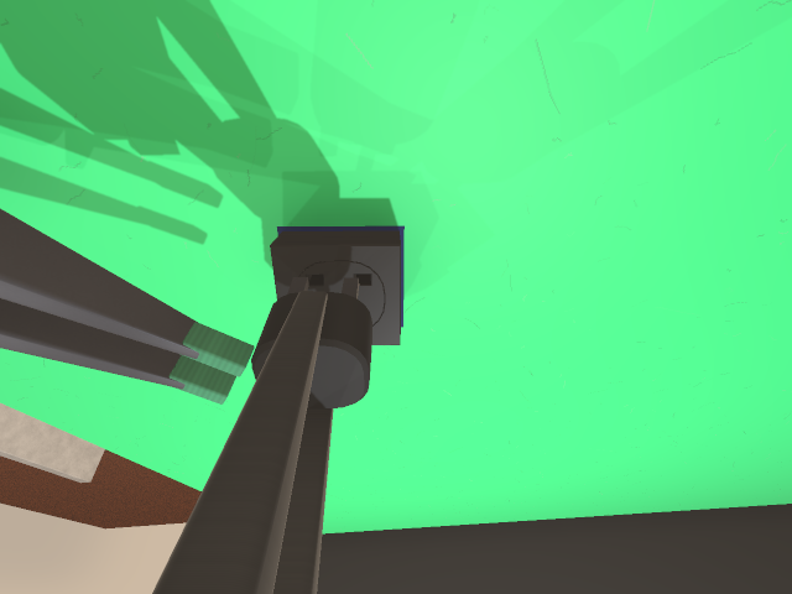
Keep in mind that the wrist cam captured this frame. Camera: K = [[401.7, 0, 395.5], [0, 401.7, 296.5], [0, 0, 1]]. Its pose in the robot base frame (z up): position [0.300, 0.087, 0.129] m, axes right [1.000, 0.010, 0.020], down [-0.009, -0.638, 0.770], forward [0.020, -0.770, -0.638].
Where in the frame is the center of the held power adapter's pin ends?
[328, 297]

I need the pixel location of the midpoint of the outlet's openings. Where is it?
[339, 298]

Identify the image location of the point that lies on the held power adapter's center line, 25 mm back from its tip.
[320, 335]

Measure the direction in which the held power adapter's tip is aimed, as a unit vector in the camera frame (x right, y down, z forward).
[0.00, -0.61, 0.79]

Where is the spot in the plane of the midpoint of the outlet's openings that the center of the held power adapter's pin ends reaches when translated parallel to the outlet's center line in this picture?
[331, 291]

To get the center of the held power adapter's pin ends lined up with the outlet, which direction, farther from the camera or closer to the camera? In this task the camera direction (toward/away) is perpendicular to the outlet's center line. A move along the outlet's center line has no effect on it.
farther

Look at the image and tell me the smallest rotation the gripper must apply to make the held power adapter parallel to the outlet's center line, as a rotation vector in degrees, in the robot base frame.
[-13, 1, -1]

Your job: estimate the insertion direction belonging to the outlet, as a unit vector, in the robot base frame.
[0.00, -0.44, -0.90]

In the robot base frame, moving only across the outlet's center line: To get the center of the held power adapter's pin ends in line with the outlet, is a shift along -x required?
no

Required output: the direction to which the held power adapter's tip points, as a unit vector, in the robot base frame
[0.02, -0.22, -0.97]

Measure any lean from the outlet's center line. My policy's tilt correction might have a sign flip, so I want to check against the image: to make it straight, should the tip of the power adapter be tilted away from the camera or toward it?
The tip should be tilted away from the camera.

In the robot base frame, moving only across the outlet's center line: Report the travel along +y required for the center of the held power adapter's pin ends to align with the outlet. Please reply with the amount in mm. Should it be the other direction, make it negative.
-4

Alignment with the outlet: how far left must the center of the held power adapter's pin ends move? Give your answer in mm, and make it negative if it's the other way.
-5

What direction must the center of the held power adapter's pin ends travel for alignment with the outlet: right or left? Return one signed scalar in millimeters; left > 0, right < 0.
-5
